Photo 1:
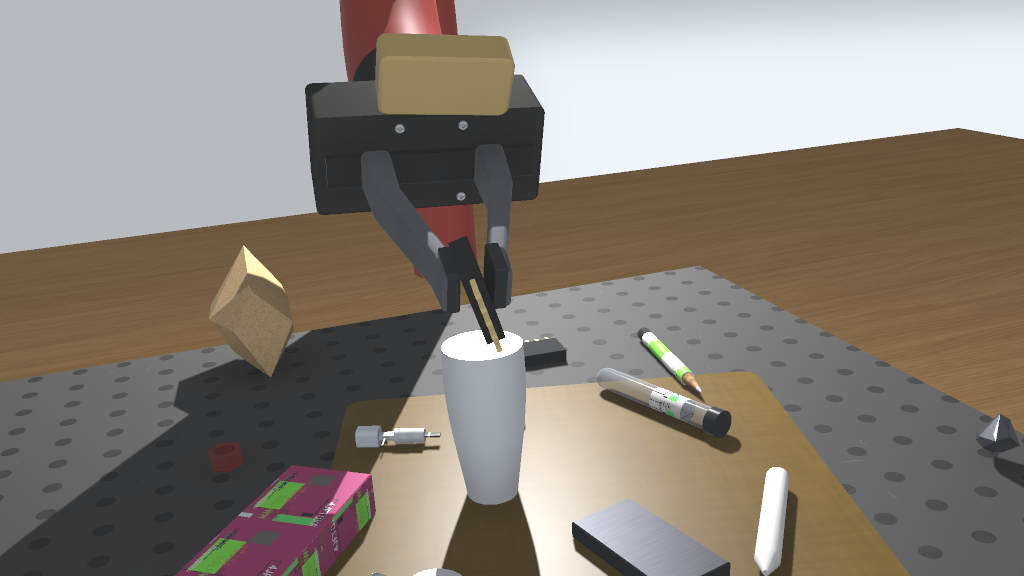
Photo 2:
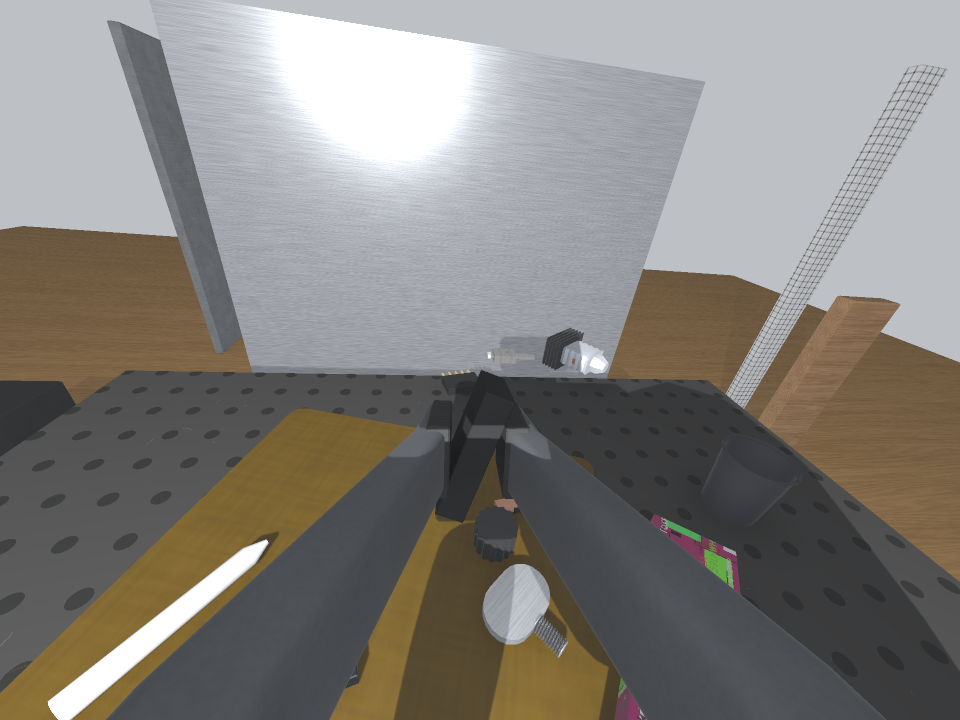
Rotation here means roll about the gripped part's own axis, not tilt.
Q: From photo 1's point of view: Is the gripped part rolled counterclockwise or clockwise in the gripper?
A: counterclockwise
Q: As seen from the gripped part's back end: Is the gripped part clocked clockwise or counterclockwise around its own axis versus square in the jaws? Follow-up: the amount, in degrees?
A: 20 degrees clockwise
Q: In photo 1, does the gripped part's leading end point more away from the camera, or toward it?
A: toward
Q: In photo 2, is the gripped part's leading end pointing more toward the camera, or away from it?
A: away
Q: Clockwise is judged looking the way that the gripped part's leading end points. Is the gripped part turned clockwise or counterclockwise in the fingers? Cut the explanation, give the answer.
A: clockwise
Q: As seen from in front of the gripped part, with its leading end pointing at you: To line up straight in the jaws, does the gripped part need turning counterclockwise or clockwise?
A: clockwise
